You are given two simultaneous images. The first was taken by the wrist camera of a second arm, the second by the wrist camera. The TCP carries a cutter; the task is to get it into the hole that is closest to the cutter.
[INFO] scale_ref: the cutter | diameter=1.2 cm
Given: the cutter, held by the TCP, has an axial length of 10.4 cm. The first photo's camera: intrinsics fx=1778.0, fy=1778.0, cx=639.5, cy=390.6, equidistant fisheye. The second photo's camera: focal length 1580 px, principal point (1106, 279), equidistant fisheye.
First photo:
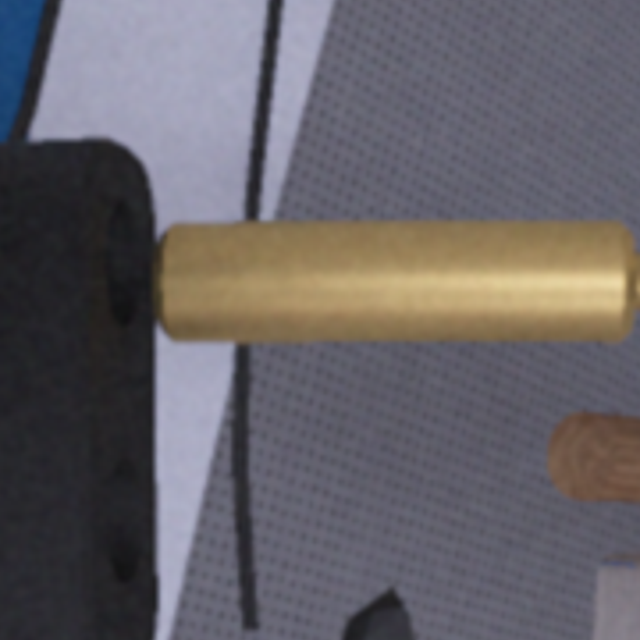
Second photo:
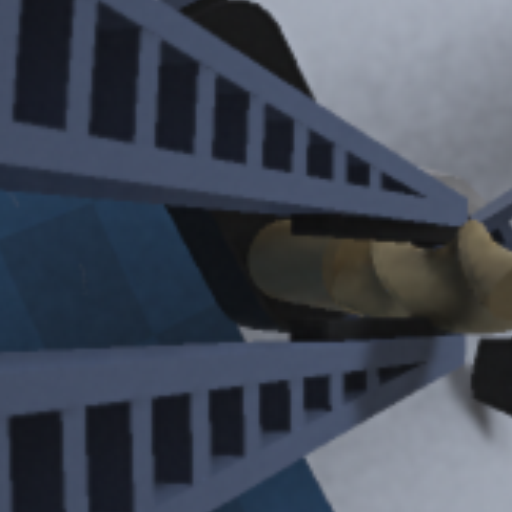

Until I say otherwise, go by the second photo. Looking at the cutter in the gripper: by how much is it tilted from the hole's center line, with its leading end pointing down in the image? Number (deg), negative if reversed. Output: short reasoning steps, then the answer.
Leading end at (283, 260)
50 mm back along its center line: (376, 268)
If it were straight, that would be at (402, 255)
The difference has a component of 11.4 px down in the image
At about 8.07 px/mm, that's 11.4 / 8.07 = 1.4 mm
Its back end leans asin(1.4 / 50) = 2° that way, so its leading end points up in the image
Answer: -2
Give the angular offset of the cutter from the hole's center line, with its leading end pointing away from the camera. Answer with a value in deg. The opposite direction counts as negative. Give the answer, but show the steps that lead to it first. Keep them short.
If it were straight, the cutter would be seen about 18° from end-on
It's seen about 14° from end-on
Its back end leans 18 - 14 = 4° closer to the camera, so its leading end points farther from the camera
Answer: 4
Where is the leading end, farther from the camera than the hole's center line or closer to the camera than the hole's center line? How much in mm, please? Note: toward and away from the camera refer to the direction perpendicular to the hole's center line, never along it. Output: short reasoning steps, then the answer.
The second photo: leading end at (283, 260), hole at (315, 247)
The first photo: leading end at (162, 282), hole at (124, 263)
Let g be the gap along the axis, d the offset away from the second photo's camera, and s the offset downward in the second photo
s ≈ 1.7 mm
In the second photo it looks -5.1 mm out along the axis: 0.32 g + 0.95 d - 0.01 s = -5.1
In the first photo it looks 3.9 mm out along the axis: 0.96 g - 0.25 d + 0.16 s = 3.9
Solving: g = 2.2 mm, d = -6.1 mm
Answer: Closer, 6.1 mm
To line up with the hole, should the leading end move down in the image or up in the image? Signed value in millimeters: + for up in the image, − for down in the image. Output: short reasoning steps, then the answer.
Leading end at (283, 260), hole at (315, 247)
Gap along the axis ≈ 2.2 mm
Pushed straight in, it lands at (279, 260)
Its miss has a component of 11.0 px down in the image
Scale that way ≈ 6.51 px/mm
Offset = 11.0 / 6.51 = 1.7 mm
Answer: 1.7
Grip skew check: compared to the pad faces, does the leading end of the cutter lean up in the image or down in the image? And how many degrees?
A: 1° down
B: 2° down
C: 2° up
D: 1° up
C
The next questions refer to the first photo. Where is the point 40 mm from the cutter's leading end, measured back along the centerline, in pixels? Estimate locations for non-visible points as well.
(562, 281)
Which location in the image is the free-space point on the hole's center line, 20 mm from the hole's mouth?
(325, 259)
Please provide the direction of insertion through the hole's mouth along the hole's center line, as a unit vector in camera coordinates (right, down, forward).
[-1.00, 0.01, 0.01]
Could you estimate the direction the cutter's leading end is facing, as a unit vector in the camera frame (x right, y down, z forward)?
[-1.00, 0.00, -0.07]
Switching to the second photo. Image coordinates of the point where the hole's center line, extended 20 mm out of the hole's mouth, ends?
(359, 245)
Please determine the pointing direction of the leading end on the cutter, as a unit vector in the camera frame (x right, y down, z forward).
[-0.69, -0.03, 0.73]
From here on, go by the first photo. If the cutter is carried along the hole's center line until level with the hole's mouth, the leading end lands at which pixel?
(142, 282)
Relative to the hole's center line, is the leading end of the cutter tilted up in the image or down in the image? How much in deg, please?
Up, 1°
